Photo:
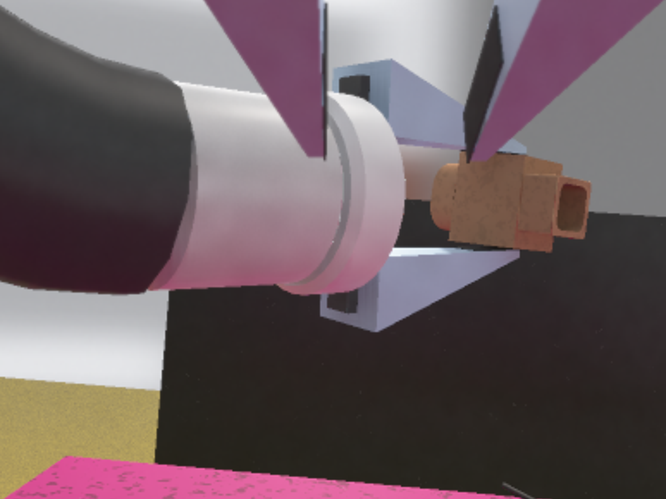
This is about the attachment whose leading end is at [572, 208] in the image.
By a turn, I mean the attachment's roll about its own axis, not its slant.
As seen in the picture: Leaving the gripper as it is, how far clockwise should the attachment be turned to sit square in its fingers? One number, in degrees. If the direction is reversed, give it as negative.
-4.4
